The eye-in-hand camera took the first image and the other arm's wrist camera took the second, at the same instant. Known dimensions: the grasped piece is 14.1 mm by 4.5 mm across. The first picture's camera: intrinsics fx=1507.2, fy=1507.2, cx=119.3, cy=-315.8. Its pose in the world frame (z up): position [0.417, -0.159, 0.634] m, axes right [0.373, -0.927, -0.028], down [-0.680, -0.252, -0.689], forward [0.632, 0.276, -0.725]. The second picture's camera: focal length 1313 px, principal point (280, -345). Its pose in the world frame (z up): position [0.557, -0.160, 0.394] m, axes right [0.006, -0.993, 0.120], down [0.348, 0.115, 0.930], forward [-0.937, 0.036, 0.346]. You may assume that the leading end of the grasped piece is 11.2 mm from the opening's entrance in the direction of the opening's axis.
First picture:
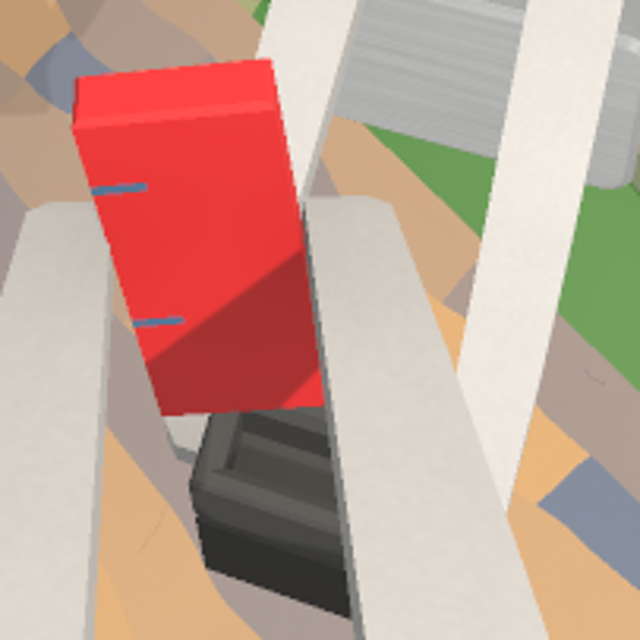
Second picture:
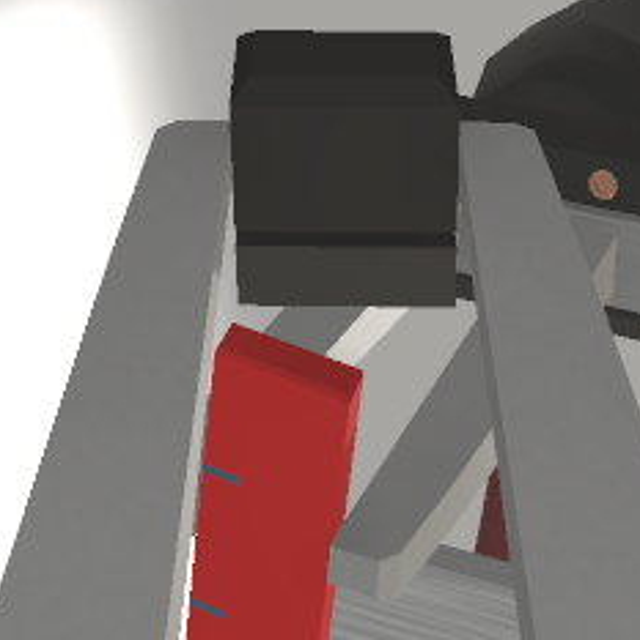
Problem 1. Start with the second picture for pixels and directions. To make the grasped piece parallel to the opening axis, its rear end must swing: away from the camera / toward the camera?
Away

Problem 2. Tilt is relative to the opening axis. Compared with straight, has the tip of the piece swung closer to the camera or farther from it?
farther

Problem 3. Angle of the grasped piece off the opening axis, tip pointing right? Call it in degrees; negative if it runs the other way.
7

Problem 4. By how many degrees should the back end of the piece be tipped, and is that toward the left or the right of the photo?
7°, toward the right.

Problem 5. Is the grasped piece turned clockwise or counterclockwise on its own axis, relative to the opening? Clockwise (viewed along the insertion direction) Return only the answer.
Counterclockwise

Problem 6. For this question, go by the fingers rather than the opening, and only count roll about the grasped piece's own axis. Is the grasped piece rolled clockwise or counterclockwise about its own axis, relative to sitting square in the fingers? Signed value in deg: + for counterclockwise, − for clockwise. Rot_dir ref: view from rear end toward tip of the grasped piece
-1

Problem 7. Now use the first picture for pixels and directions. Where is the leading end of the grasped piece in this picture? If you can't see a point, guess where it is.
(245, 387)

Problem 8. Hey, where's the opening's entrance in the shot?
(313, 459)

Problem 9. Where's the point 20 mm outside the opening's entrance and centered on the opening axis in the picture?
(308, 362)

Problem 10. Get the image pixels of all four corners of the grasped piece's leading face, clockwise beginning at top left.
(168, 373), (322, 361), (325, 402), (168, 413)

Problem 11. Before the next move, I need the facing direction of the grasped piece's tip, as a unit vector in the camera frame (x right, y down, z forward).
[0.18, 0.80, 0.57]

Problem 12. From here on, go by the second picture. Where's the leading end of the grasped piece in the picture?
(289, 357)

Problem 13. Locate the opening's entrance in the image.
(345, 267)

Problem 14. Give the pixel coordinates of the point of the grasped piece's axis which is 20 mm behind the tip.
(270, 524)

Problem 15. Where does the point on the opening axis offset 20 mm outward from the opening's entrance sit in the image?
(347, 426)

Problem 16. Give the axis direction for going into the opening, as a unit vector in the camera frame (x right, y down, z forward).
[-0.02, -0.95, -0.32]

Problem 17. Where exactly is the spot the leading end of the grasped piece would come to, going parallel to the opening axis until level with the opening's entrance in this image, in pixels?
(287, 266)

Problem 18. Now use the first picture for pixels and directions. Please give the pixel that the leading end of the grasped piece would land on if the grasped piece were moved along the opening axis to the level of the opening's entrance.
(251, 440)

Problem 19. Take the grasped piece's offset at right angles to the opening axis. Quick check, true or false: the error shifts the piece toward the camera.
False

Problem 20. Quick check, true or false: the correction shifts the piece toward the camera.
True
